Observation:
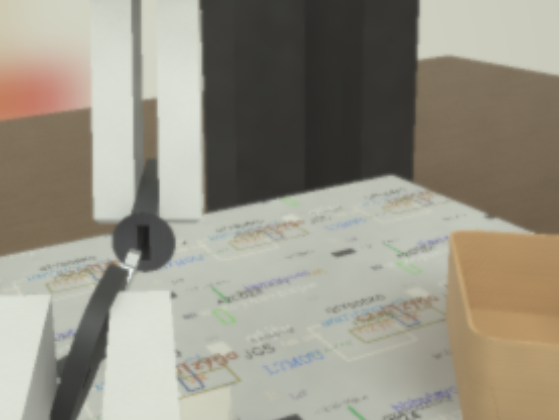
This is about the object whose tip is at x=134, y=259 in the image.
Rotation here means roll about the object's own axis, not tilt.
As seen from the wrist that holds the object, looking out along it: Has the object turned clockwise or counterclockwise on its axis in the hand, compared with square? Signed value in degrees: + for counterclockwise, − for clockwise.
-19
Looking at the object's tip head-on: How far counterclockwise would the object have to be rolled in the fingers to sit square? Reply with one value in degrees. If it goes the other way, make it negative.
-19
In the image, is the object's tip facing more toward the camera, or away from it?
away
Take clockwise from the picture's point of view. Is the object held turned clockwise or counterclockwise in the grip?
clockwise
